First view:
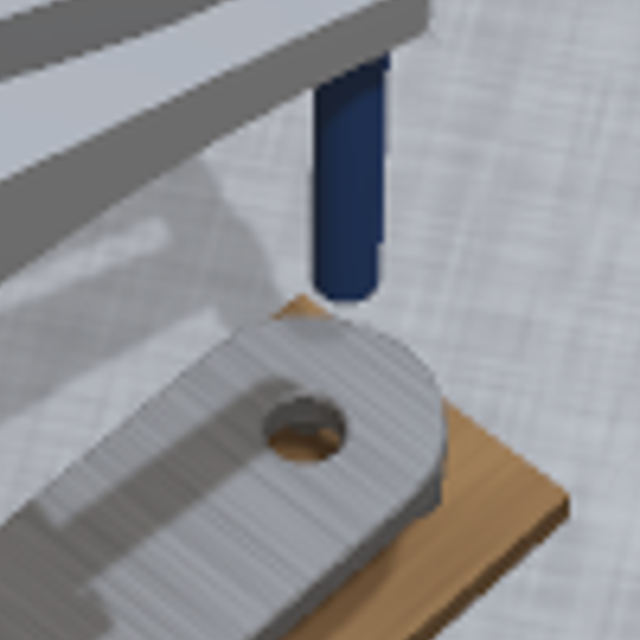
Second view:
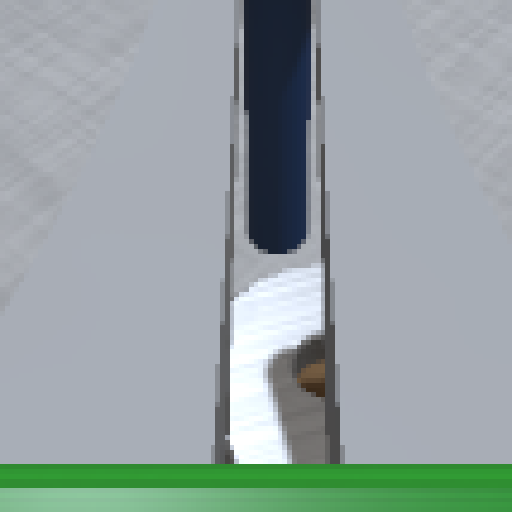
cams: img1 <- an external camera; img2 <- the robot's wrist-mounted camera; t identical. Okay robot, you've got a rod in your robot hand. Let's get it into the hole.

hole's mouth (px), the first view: (304, 427)
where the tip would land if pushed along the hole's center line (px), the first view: (343, 356)
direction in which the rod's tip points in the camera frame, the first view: [0.00, 0.45, 0.90]
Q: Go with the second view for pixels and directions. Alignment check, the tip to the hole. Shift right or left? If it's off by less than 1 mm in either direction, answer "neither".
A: right
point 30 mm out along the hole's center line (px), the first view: (307, 208)
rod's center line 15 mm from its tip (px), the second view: (277, 119)
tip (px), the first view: (345, 276)
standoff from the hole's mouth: 11.4 mm
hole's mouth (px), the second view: (330, 364)
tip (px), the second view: (277, 230)
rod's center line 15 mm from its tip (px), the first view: (348, 163)
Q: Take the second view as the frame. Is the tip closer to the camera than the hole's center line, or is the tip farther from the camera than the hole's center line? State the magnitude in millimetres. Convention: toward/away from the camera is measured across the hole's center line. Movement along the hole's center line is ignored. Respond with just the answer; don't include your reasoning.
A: 7.0 mm farther
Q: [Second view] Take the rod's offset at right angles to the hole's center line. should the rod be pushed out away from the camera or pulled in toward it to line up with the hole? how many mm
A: pulled in toward the camera, 7.0 mm
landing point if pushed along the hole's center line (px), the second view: (277, 308)
